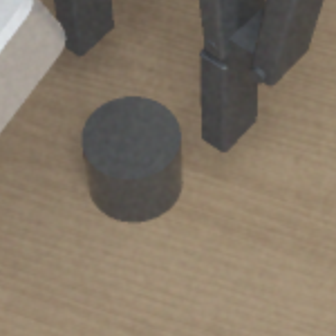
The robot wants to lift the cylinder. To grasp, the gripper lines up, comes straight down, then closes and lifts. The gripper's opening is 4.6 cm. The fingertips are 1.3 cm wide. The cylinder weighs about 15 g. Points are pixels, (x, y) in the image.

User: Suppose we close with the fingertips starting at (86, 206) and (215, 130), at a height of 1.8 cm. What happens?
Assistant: It's held firmly, and lifts cleanly.
